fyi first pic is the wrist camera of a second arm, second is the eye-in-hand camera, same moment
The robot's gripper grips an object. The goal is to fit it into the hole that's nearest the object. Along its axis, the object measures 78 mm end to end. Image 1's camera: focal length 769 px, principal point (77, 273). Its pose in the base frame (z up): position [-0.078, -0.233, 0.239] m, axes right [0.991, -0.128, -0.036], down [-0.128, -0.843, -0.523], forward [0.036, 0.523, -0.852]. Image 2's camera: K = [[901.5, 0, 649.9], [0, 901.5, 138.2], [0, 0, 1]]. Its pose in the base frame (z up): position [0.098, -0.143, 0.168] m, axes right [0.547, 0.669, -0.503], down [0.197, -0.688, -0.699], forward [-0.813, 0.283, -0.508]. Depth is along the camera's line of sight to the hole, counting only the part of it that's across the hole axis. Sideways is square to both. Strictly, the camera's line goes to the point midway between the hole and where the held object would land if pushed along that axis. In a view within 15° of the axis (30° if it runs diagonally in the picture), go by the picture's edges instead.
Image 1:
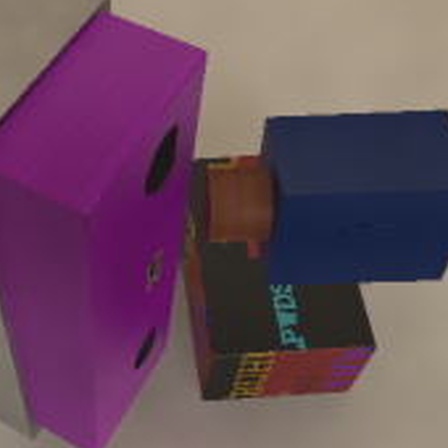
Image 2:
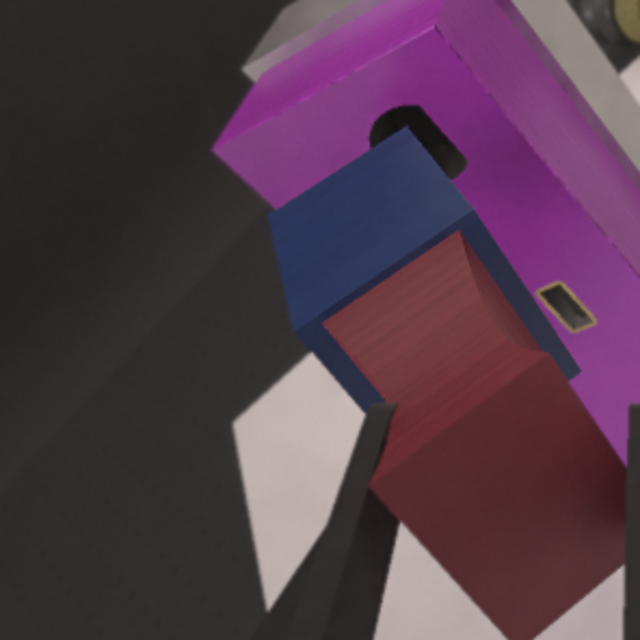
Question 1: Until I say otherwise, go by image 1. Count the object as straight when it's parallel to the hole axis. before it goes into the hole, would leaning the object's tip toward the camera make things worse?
yes
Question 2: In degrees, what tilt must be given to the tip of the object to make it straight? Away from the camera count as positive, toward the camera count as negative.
+19°
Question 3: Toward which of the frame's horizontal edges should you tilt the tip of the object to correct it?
Toward the top edge
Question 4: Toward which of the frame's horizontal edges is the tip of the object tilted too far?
Toward the bottom edge
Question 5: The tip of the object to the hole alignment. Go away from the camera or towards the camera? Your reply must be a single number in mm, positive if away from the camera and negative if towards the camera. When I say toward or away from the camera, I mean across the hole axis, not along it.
3.3
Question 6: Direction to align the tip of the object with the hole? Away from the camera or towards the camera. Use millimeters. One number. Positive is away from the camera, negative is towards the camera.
3.3
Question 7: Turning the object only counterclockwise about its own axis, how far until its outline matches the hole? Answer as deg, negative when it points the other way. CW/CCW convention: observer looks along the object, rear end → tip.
7
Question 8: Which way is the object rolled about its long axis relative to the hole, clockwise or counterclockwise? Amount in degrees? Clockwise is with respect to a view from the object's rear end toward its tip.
Clockwise, 7°
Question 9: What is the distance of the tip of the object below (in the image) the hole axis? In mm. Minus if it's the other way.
5.1
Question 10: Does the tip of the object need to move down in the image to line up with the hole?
No
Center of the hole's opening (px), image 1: (164, 159)
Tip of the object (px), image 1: (206, 205)
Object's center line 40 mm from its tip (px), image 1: (400, 198)
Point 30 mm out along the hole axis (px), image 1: (292, 216)
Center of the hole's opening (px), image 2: (420, 146)
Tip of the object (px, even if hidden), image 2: (375, 211)
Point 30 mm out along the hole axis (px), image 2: (377, 269)
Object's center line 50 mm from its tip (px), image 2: (452, 357)
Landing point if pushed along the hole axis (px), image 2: (394, 162)
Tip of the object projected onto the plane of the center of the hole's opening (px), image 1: (151, 180)
